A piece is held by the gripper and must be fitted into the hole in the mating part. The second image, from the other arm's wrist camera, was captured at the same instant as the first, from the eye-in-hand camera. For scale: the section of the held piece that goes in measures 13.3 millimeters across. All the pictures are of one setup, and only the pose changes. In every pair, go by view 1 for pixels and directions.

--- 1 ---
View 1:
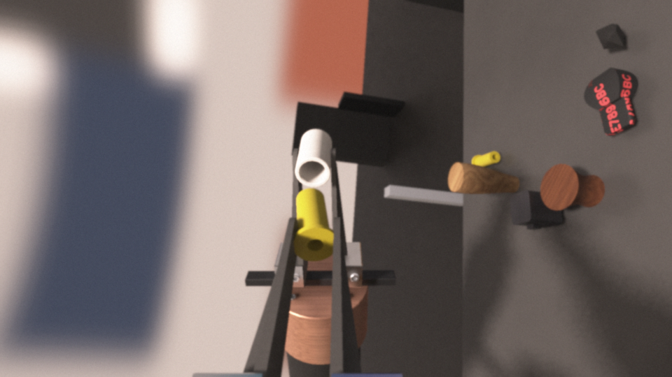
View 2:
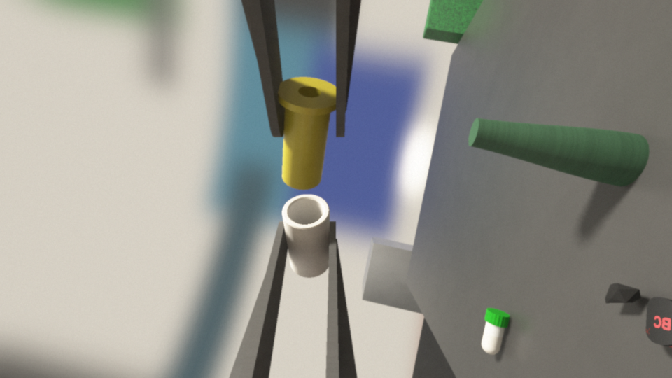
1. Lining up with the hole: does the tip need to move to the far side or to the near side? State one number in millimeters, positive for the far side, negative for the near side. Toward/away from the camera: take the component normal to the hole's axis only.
-2.6
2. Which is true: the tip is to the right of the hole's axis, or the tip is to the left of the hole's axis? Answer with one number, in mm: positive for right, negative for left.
0.4
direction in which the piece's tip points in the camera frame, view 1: [-0.12, -0.55, 0.83]

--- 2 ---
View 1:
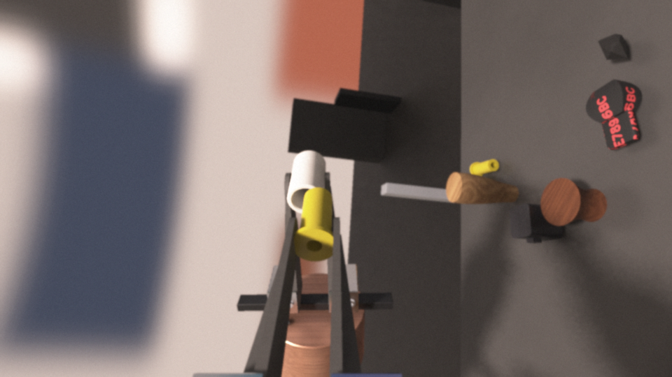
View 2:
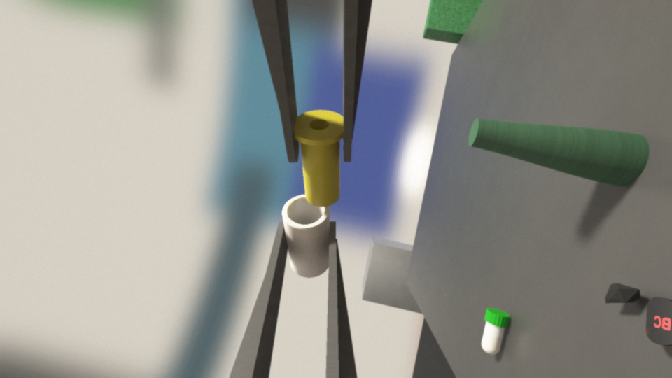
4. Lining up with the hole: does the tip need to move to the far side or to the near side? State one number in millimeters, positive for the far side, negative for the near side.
5.0
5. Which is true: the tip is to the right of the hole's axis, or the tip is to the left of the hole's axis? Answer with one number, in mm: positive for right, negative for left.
5.9
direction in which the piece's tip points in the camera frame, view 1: [0.01, -0.57, 0.82]

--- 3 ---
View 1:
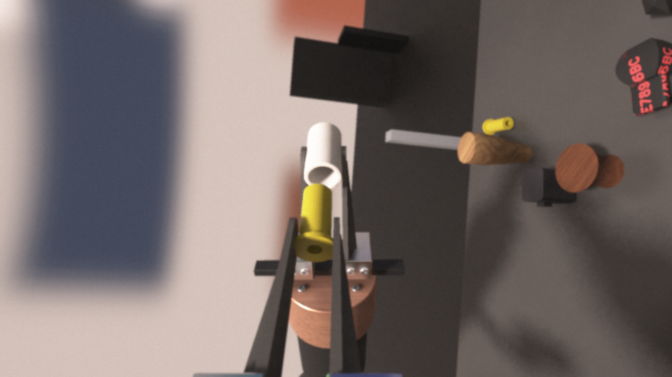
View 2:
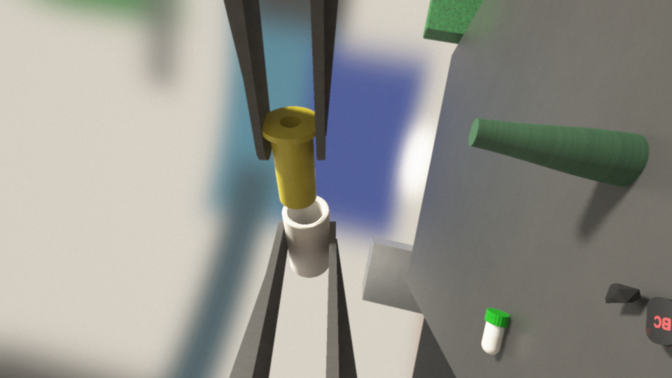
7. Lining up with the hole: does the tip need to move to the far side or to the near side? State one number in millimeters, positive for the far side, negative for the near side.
-1.8
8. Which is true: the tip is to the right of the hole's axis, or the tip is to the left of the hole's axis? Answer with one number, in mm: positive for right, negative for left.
-2.0
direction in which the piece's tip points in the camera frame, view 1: [0.01, -0.71, 0.71]

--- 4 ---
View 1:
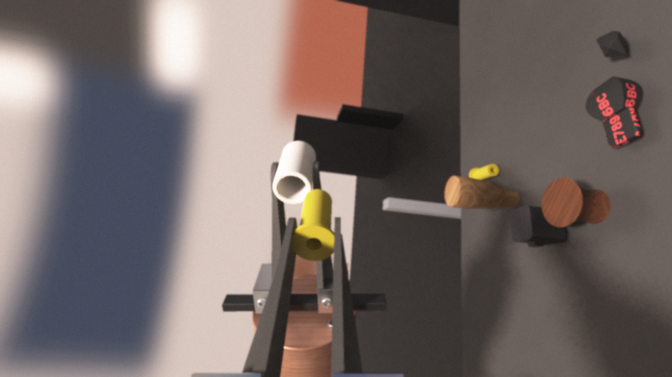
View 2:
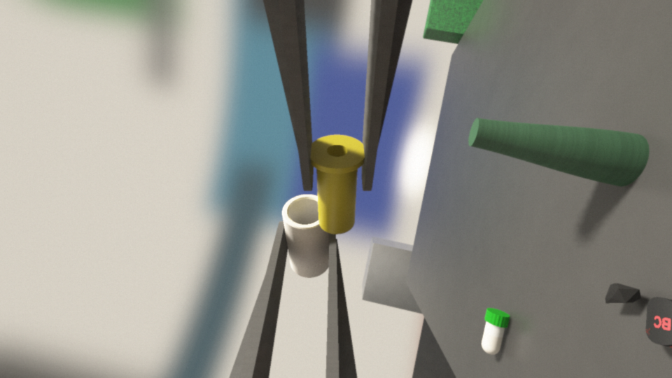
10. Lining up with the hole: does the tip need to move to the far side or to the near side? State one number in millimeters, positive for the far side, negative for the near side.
-4.0
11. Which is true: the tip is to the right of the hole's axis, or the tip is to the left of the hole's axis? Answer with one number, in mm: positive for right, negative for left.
12.9
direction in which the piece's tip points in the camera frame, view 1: [0.01, -0.51, 0.86]

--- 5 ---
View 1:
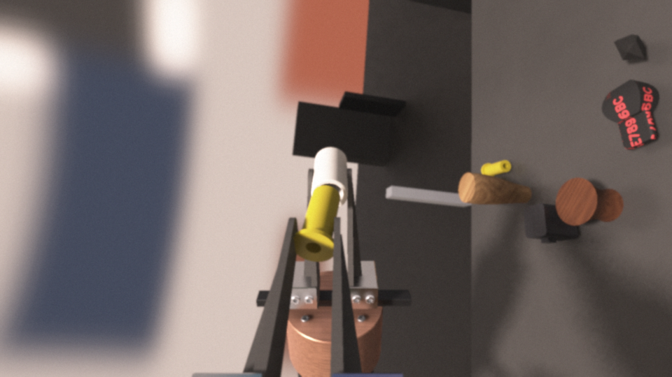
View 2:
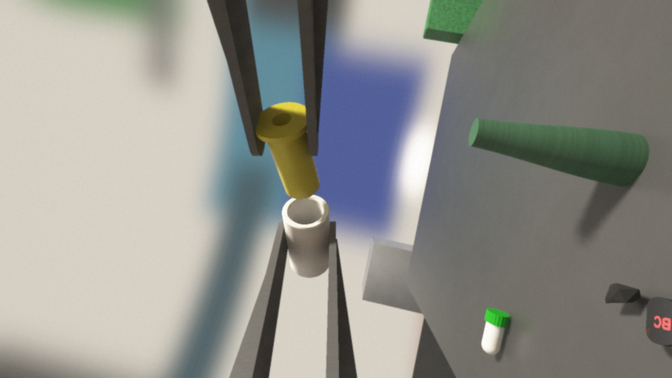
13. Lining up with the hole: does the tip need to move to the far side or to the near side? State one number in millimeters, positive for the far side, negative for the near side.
5.2
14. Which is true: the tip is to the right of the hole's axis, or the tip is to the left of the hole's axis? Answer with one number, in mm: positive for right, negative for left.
-1.5
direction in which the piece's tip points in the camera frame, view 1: [0.14, -0.64, 0.75]
